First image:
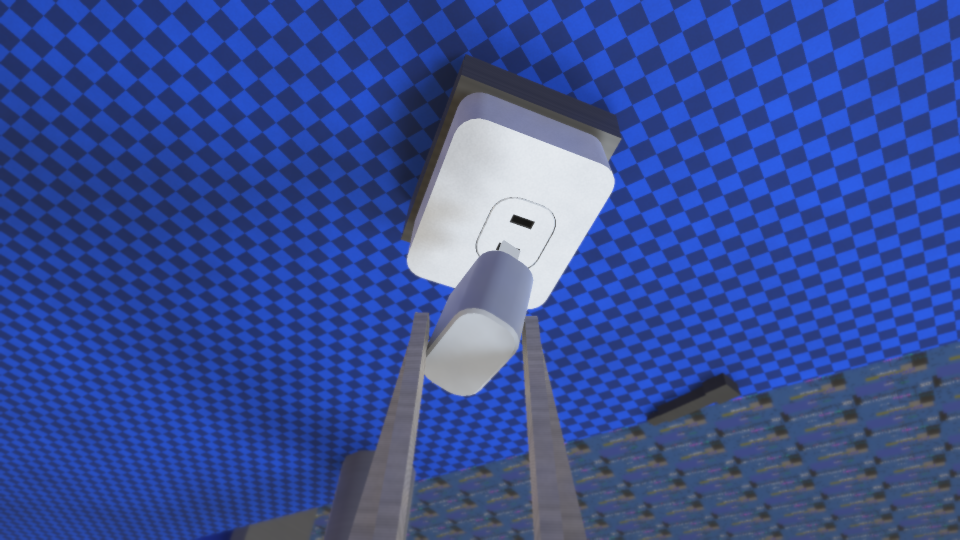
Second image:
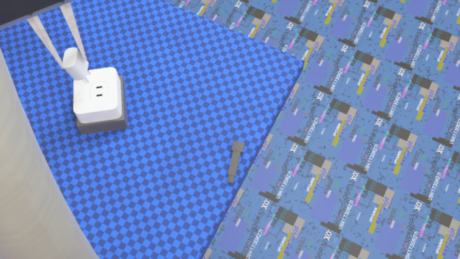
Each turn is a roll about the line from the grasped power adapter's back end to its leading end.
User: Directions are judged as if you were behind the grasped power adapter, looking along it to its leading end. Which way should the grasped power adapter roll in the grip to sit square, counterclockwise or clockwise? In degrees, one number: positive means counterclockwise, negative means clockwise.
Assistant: 30
